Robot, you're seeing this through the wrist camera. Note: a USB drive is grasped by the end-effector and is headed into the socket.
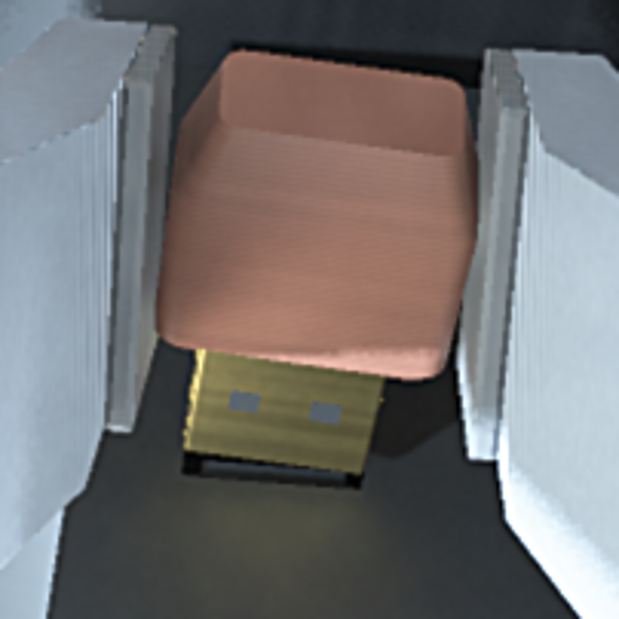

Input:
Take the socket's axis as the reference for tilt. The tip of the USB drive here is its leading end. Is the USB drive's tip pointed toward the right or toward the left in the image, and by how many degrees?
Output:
Toward the left, 5°
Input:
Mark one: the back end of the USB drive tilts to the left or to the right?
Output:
right
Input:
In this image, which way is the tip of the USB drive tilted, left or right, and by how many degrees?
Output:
Left, 5 degrees
